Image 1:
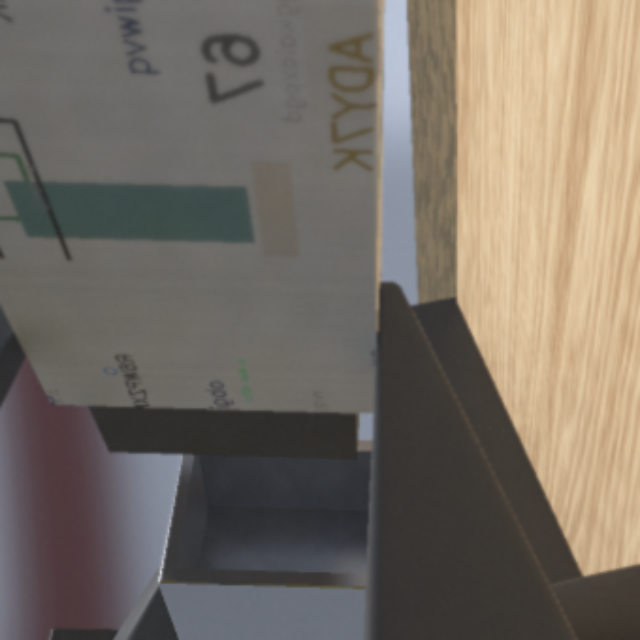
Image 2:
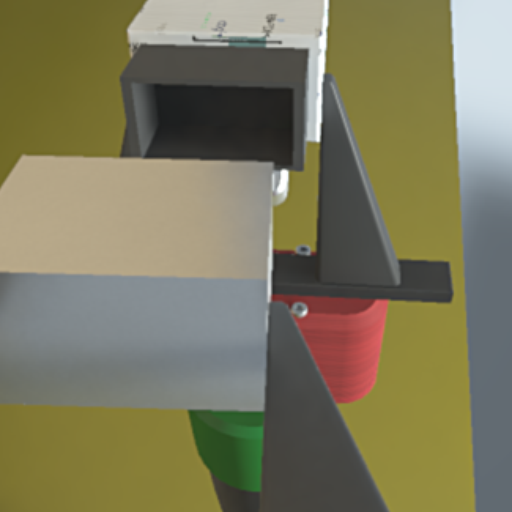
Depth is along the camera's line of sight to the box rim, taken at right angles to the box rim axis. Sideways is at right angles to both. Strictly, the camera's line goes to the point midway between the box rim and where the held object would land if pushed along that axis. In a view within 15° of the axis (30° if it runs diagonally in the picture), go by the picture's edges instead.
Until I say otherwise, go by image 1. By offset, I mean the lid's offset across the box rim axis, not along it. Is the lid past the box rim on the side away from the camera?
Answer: No
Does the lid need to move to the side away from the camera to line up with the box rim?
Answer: Yes
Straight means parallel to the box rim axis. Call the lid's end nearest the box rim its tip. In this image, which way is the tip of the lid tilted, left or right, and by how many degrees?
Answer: Right, 2.9 degrees
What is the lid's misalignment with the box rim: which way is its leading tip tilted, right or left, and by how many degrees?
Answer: Right, 2.9 degrees
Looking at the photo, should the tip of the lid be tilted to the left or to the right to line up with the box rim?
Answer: To the left.
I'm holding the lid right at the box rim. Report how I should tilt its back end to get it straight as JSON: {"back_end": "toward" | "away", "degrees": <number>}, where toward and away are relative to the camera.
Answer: {"back_end": "toward", "degrees": 2.6}
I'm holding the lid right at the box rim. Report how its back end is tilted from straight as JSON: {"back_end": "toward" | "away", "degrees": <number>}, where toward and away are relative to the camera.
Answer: {"back_end": "away", "degrees": 2.6}
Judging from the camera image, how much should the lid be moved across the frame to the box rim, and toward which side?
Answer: 5.5 mm toward the left
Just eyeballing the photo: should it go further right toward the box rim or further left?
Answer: It should go further left.
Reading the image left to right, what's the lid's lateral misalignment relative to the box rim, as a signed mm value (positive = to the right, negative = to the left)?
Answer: +5.5 mm
